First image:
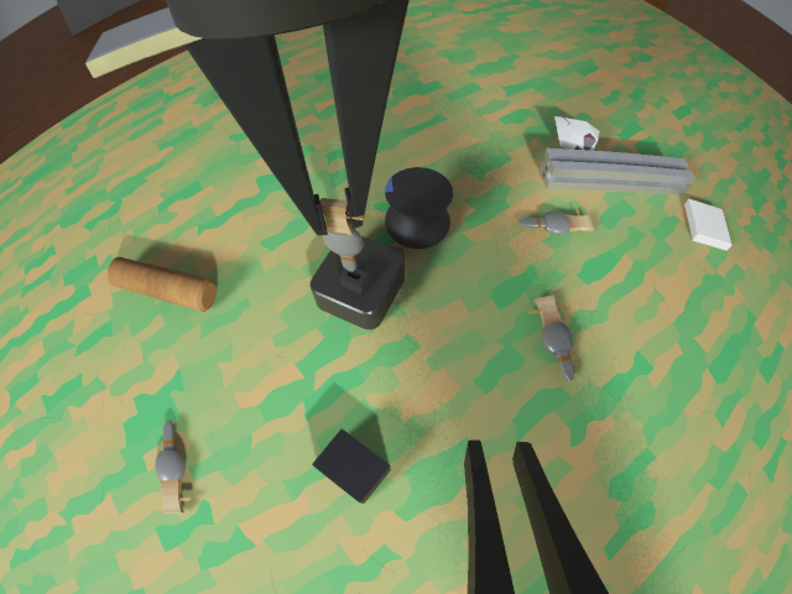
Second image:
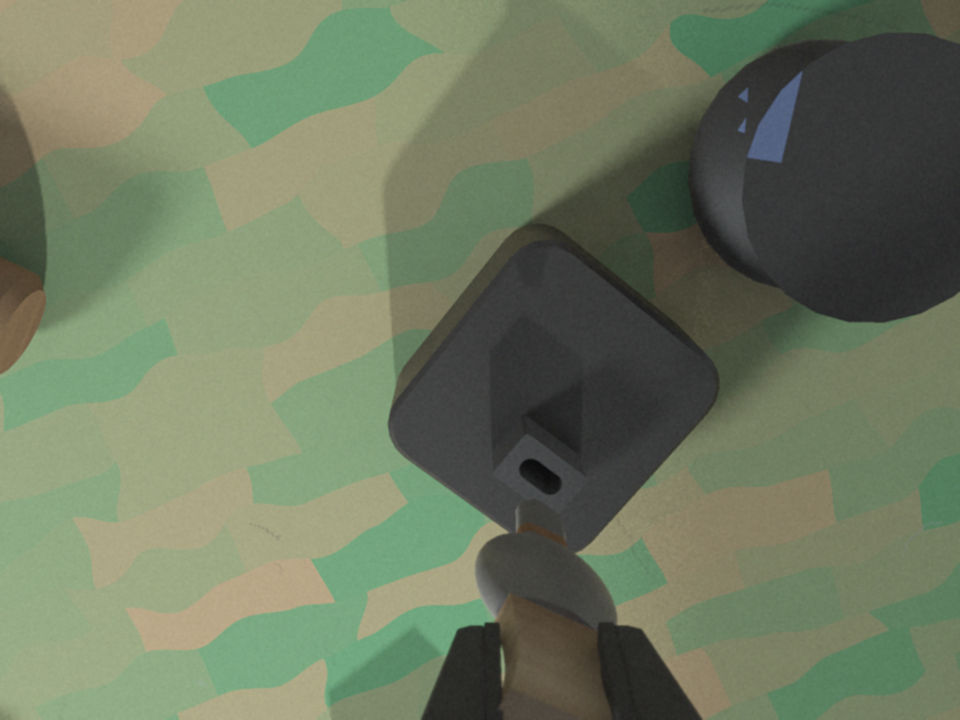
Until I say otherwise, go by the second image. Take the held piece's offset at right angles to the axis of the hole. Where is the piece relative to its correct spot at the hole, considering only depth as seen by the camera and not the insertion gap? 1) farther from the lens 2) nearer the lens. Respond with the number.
1
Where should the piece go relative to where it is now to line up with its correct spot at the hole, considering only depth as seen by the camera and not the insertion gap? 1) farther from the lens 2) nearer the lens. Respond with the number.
2
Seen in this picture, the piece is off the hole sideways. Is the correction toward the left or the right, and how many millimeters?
Toward the right, 1.1 mm
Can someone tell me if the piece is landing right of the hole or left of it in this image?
It's landing left of it.
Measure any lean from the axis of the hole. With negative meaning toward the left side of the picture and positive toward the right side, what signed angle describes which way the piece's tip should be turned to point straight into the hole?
-2.3°
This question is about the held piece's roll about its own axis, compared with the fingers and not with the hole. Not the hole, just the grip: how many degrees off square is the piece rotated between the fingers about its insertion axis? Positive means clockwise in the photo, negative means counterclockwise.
25.8°
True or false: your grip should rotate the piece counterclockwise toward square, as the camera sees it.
True
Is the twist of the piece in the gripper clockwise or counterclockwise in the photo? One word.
clockwise
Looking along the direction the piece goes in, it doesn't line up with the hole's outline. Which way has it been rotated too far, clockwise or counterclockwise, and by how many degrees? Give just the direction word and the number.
counterclockwise 12.6
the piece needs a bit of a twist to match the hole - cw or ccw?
cw
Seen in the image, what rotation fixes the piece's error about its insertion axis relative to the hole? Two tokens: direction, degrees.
clockwise 12.6
